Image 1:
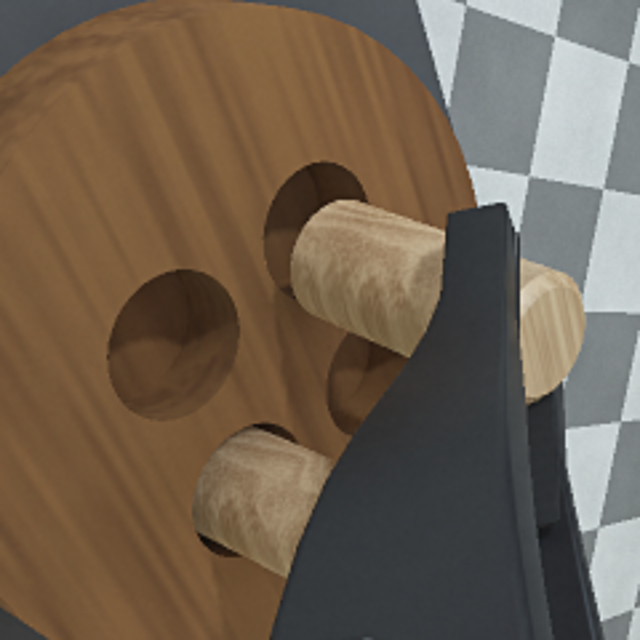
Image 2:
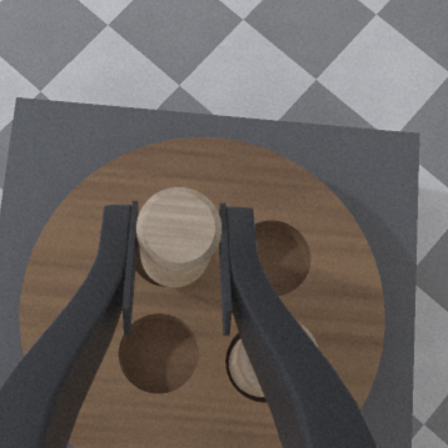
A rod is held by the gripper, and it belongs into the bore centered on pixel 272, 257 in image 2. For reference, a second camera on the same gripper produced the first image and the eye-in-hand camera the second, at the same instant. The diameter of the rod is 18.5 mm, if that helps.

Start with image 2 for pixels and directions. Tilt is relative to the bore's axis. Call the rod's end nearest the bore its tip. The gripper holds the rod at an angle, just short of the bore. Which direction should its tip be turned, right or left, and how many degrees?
Right, 2 degrees
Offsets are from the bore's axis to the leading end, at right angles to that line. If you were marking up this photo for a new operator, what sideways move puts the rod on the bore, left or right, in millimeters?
Right, 27.3 mm
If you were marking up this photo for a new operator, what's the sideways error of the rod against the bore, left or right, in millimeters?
Left, 27.3 mm
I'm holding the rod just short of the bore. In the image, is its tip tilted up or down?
Up
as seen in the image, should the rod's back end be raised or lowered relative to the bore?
it should be raised.
